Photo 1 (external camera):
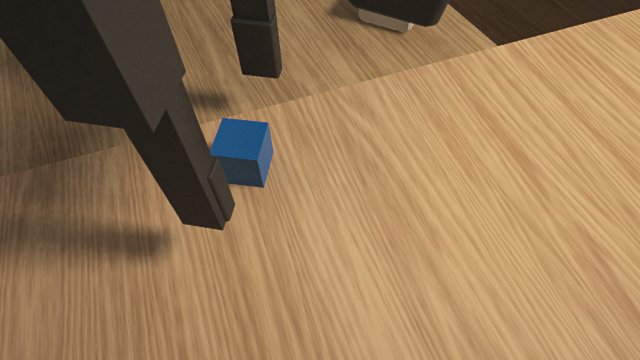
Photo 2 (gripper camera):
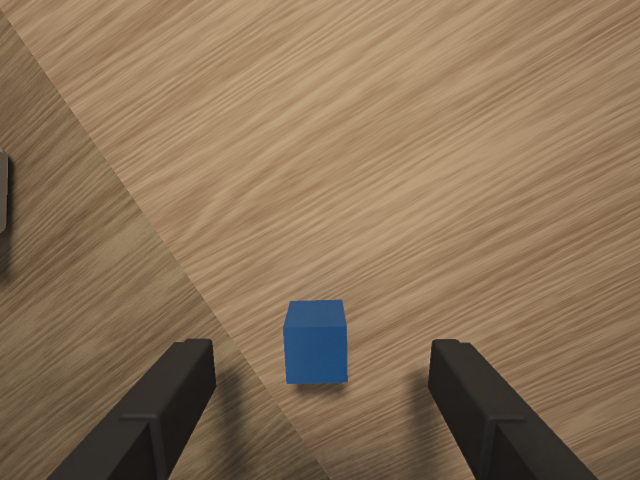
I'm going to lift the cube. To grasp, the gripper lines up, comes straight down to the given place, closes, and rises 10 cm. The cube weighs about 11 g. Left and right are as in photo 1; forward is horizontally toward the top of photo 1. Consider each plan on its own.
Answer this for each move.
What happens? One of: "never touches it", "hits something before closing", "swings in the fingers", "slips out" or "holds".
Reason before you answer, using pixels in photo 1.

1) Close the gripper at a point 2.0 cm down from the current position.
Open fingertips: [223, 222] and [265, 105]
Their height above the table: 1.1 cm
Way in: clear.
The fingers overlap it by 1.3 cm from their tips.
Width at the pads: 2.2 cm
Once gripped, the pads press on it head-on.
Weight: about 11 g
Center of mass: [243, 153], 0.2 cm horizontally from the middle of where it's gripped
The pads can hold that.
Answer: holds

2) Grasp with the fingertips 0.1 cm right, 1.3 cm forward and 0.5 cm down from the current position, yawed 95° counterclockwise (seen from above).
Open fingertips: [172, 113] and [320, 122]
Their height above the table: 2.6 cm
Way in: clear.
Between the pads: nothing. They close 0.3 cm short of it.
Answer: never touches it

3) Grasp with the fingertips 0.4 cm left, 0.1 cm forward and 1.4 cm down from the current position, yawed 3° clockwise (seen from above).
Open fingertips: [208, 214] and [259, 97]
Their height above the table: 1.6 cm
Way in: clear.
The fingers overlap it by 0.7 cm from their tips.
Width at the pads: 2.3 cm
Once gripped, the pads press on it head-on.
Weight: about 11 g
Center of mass: [243, 153], 0.2 cm horizontally from the middle of where it's gripped
The pads can hold that.
Answer: holds
